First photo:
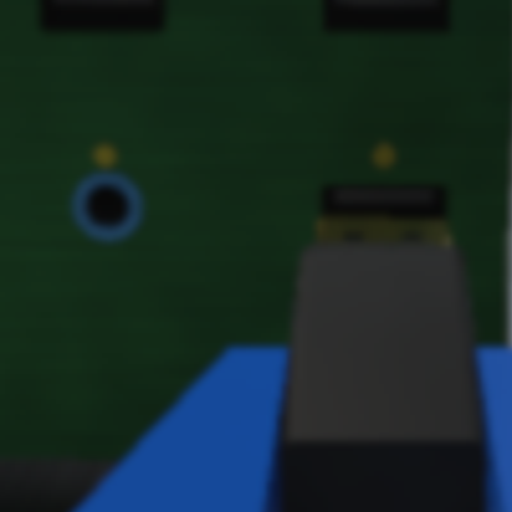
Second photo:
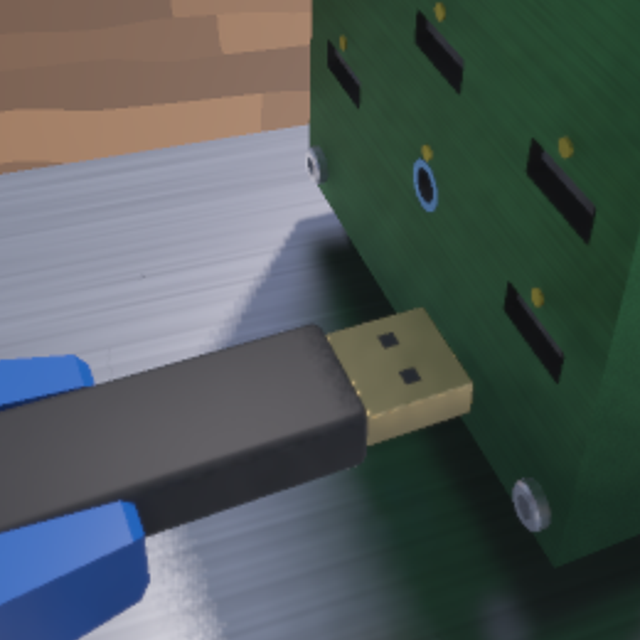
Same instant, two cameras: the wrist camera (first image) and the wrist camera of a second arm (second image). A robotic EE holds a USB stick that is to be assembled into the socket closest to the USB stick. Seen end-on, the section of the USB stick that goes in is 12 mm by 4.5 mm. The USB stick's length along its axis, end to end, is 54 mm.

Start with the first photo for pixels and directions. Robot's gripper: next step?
It's lined up and straight, so push it straight in.

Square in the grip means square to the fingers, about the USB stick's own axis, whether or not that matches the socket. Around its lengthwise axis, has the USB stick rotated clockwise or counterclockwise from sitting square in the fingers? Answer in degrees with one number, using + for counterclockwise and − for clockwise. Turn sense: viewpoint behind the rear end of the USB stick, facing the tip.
0
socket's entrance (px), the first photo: (384, 207)
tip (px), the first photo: (383, 241)
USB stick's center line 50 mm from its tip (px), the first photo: (383, 470)
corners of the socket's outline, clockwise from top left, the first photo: (321, 183), (447, 183), (446, 231), (321, 230)
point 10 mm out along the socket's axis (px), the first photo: (383, 239)
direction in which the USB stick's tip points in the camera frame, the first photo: [-0.14, -0.34, 0.93]
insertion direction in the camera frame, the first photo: [-0.14, -0.34, 0.93]
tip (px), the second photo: (446, 357)
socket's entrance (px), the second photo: (532, 331)
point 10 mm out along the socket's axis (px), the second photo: (451, 356)
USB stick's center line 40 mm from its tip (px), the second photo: (58, 478)
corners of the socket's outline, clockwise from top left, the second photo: (508, 278), (565, 355), (558, 386), (502, 309)
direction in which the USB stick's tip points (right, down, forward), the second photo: [0.90, -0.21, 0.39]
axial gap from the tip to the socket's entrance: 10 mm
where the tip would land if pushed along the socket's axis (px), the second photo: (532, 331)
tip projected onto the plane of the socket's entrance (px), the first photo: (383, 207)

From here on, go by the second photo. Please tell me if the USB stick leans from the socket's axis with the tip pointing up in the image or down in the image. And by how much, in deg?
0°
